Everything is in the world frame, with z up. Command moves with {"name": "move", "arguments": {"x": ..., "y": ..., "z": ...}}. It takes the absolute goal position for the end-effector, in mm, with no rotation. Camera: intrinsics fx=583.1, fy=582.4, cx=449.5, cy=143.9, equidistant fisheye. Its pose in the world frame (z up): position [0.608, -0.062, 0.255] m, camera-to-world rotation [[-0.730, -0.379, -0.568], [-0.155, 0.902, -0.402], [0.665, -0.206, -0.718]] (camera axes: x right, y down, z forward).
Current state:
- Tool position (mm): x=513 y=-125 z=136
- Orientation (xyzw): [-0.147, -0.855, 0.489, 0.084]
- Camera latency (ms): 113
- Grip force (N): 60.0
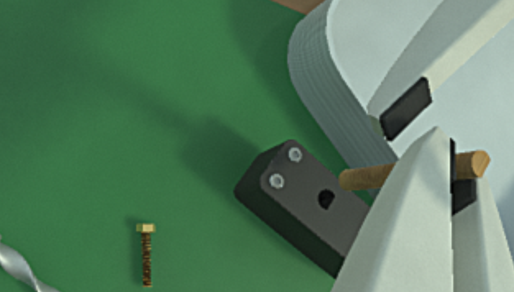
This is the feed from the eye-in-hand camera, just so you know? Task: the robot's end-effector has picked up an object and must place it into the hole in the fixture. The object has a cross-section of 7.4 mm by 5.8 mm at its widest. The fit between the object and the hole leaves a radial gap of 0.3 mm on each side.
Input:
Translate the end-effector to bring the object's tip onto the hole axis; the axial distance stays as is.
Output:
{"name": "move", "arguments": {"x": 510, "y": -122, "z": 136}}
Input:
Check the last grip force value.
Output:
60.0 N
